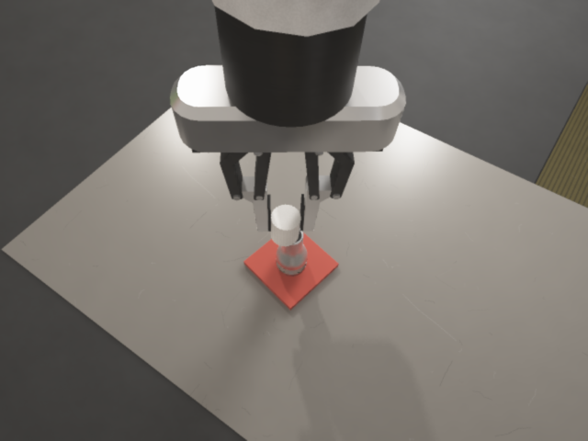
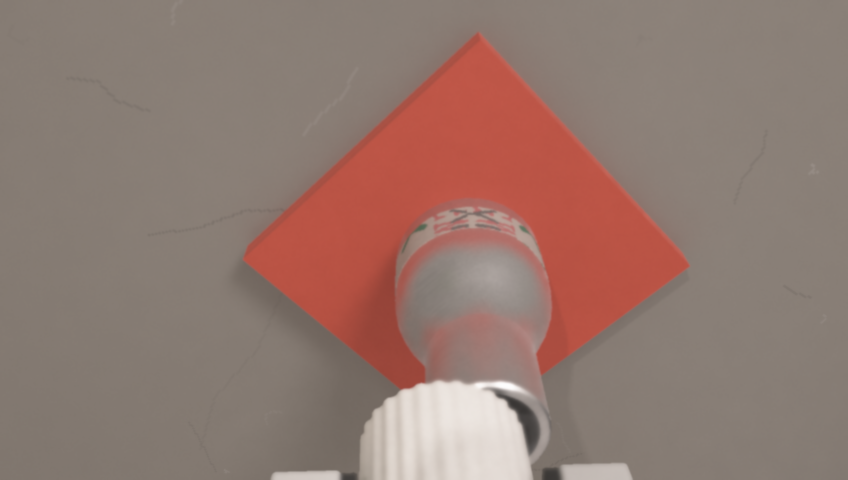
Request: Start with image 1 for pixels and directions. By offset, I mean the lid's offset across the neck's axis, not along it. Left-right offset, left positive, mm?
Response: 7 mm
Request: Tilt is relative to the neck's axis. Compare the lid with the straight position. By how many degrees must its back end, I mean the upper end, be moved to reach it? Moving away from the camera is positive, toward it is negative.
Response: +1.6°
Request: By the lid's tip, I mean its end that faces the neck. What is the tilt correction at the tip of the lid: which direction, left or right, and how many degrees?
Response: Right, 1.8°
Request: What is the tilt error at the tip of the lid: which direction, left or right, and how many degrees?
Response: Left, 1.8°
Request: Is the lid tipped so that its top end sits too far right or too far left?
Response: right
